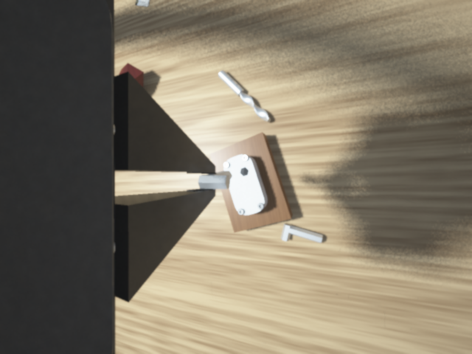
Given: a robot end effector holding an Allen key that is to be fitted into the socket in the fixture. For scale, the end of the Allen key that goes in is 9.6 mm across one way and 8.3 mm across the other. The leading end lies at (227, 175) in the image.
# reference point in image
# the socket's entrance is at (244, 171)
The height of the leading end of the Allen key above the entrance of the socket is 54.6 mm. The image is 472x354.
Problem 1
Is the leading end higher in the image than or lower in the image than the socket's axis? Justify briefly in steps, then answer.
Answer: Leading end at (227, 175), socket at (244, 171)
Gap along the axis ≈ 54.6 mm
Pushed straight in, it lands at (247, 174)
Its miss has a component of 3.0 px toward the bottom of the picture
Scale that way ≈ 0.94 px/mm
Offset = 3.0 / 0.94 = 3.2 mm
Answer: Lower
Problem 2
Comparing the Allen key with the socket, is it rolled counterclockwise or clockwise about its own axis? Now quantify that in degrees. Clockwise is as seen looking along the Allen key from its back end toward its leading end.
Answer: Unclear from this view: somewhere between 22° clockwise and 5° counterclockwise. I'd look again from closer, or from another side.
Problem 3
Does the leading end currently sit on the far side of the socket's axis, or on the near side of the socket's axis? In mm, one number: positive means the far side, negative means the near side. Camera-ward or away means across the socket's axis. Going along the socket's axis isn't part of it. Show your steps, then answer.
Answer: Leading end at (227, 175), socket at (244, 171)
Gap along the axis ≈ 54.6 mm
Pushed straight in, it lands at (247, 174)
Its miss has a component of 2.9 px to the near side
Scale that way ≈ 0.9 px/mm
Offset = 2.9 / 0.9 = 3.2 mm
Answer: -3.2
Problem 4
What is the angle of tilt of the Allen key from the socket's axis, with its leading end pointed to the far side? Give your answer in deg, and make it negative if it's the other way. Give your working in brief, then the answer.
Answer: Leading end at (227, 175)
30 mm back along its center line: (212, 180)
If it were straight, that would be at (209, 176)
The difference has a component of 3.2 px to the near side
At about 1.33 px/mm, that's 3.2 / 1.33 = 2.4 mm
Its back end leans asin(2.4 / 30) = 5° that way, so its leading end points to the far side
Answer: 5
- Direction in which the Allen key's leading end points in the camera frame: [0.27, -0.11, 0.96]
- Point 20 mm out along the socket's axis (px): (237, 171)
